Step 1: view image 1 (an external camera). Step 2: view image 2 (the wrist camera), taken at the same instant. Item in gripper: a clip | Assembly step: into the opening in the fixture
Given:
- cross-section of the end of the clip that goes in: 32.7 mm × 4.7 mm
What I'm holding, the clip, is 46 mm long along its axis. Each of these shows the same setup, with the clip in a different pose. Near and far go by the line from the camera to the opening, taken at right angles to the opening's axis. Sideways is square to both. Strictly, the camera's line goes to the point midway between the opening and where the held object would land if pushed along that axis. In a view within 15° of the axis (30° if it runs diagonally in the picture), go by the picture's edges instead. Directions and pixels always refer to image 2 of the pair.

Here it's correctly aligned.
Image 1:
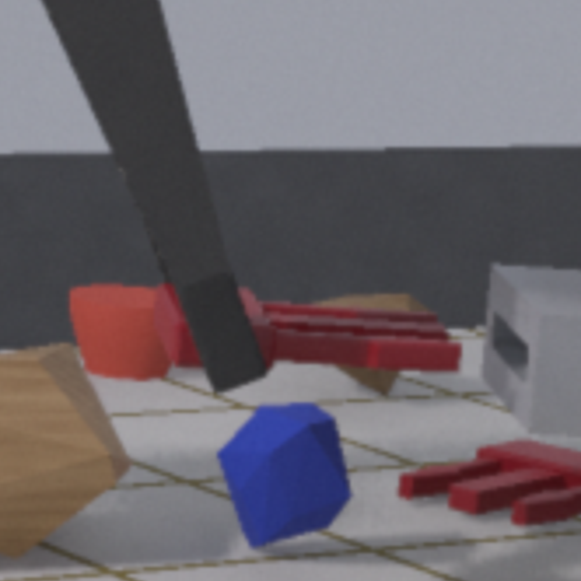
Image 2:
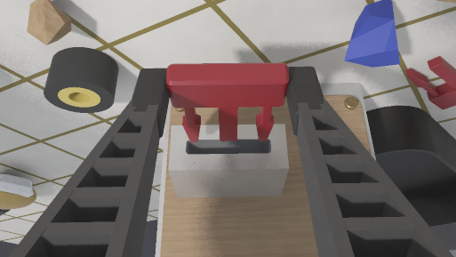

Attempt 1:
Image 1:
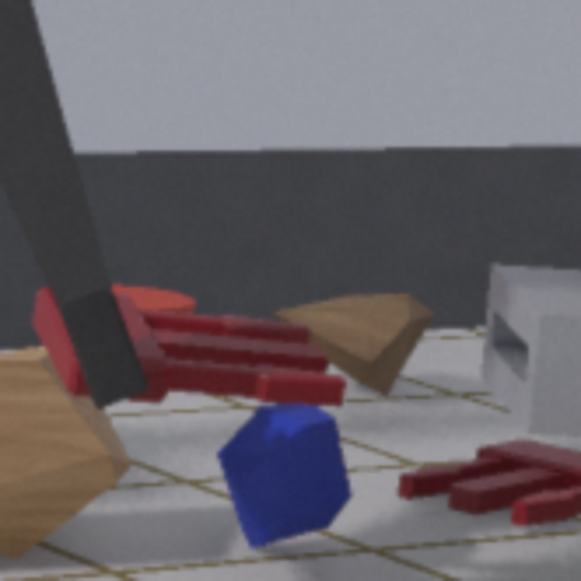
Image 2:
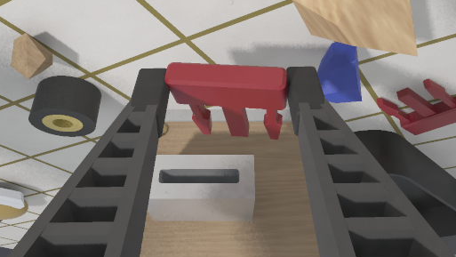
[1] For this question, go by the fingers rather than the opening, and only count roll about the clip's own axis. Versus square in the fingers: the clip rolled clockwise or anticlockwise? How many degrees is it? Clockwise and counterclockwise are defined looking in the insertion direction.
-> 8° clockwise

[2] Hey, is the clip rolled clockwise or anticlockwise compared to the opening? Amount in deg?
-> 7° clockwise

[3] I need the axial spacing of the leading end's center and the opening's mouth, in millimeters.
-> 27.4

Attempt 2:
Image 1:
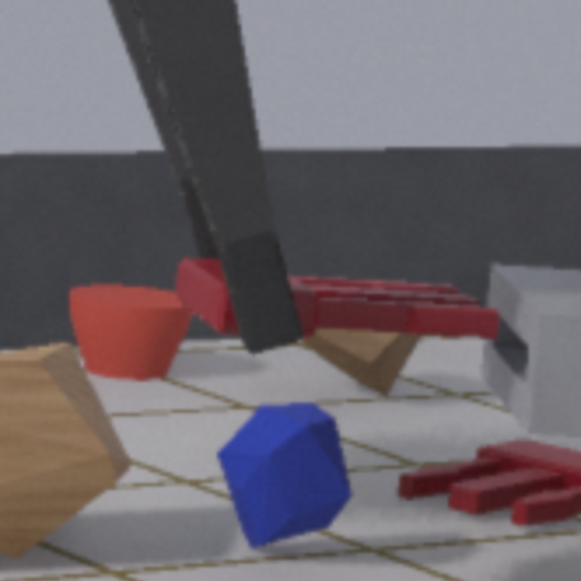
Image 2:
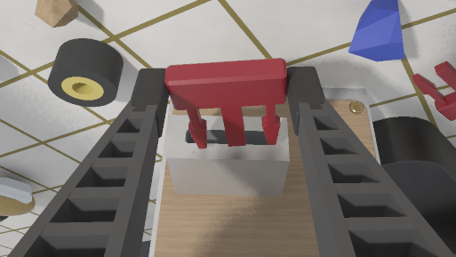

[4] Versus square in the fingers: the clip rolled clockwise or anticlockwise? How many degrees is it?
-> 0°

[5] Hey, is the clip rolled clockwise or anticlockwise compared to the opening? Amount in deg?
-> 2° anticlockwise

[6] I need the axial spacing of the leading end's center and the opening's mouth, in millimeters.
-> 5.6

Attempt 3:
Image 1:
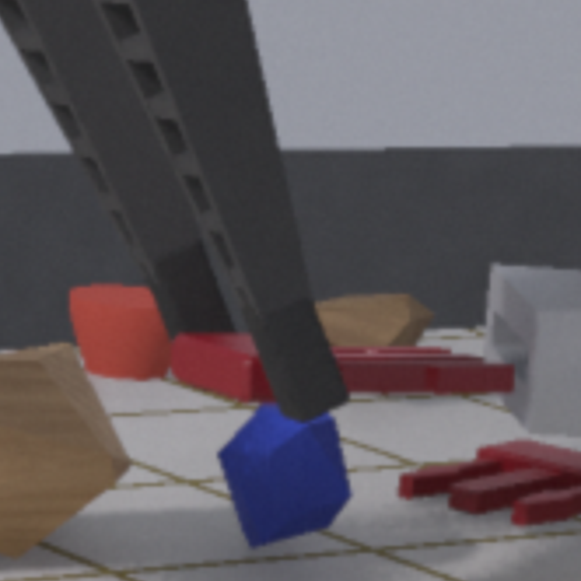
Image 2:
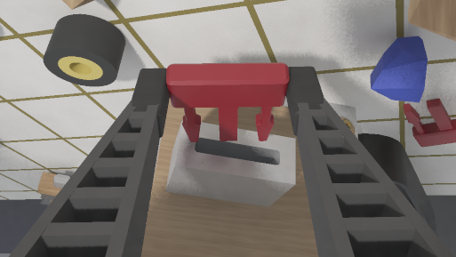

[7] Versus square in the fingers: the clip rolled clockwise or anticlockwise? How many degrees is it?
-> 0°

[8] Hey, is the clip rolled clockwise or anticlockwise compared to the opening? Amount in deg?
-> 6° anticlockwise

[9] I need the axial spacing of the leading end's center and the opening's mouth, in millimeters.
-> 5.7

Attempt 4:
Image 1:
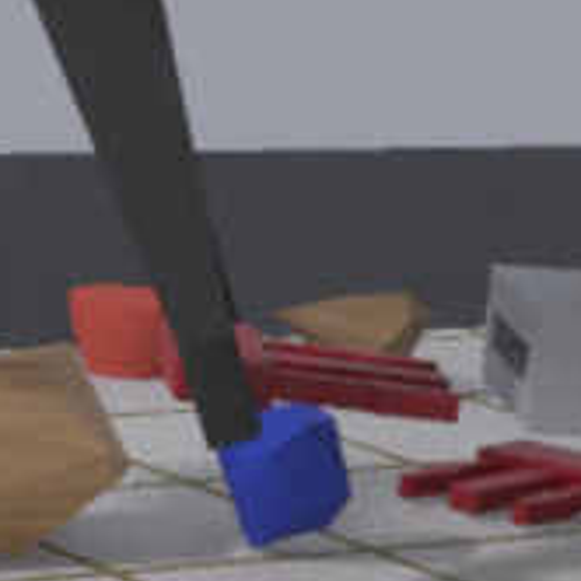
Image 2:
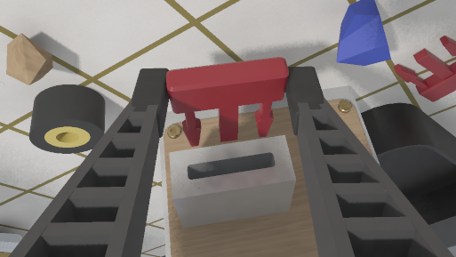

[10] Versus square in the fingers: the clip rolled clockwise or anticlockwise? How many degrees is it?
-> 7° anticlockwise

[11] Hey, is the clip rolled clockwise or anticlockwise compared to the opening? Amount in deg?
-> 0°

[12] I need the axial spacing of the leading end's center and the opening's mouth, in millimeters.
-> 9.4
